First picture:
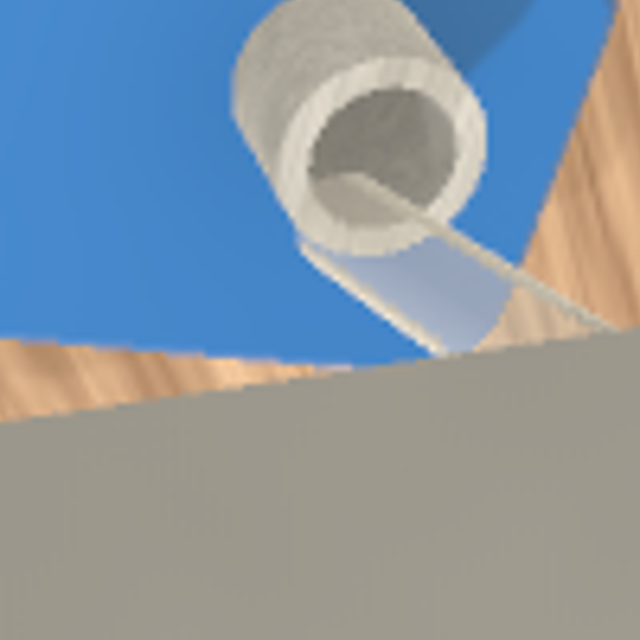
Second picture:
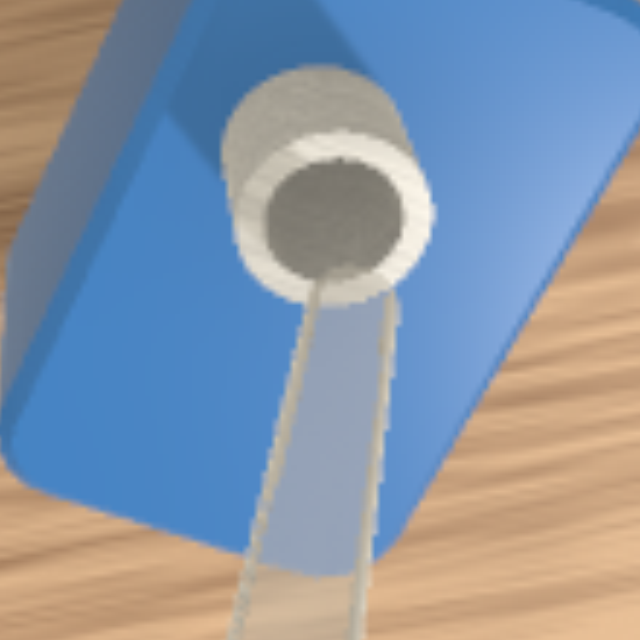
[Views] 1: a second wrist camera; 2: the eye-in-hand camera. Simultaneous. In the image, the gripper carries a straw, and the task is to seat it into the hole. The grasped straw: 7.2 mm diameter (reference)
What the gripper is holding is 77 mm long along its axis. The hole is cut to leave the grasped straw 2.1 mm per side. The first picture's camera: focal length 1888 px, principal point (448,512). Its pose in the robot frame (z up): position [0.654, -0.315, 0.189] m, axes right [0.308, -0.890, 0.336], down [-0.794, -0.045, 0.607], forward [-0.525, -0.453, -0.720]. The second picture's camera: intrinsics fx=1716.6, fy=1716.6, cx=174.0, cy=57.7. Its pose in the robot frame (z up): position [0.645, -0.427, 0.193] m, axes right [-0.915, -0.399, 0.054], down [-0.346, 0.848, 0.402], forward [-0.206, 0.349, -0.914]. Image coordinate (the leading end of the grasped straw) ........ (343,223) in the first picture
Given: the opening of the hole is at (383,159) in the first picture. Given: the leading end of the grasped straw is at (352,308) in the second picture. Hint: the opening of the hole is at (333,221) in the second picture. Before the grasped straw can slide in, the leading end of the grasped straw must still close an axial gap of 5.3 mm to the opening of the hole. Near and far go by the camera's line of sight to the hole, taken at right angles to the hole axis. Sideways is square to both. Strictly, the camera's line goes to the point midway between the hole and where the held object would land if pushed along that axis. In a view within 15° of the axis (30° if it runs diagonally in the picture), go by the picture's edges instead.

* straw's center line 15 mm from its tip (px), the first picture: (433,283)
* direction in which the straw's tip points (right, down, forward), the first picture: [-0.43, -0.38, 0.82]
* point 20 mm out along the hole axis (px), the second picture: (373,361)
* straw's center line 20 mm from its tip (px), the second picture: (331,429)
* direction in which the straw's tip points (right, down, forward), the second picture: [0.17, -0.27, 0.95]
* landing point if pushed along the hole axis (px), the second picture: (342,273)
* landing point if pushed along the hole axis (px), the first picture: (321,186)

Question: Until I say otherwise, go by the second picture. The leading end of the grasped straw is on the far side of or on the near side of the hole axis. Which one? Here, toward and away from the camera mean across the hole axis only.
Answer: far side

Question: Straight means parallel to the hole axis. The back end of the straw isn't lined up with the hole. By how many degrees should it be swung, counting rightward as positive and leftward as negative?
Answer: +10.3°

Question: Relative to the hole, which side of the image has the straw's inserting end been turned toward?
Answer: Right

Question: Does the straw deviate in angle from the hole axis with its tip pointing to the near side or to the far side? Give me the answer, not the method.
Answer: far side

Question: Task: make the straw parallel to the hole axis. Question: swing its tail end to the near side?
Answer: no

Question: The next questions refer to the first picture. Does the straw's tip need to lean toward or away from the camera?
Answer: It needs to lean toward the camera.

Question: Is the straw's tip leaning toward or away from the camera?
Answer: It's leaning away from the camera.
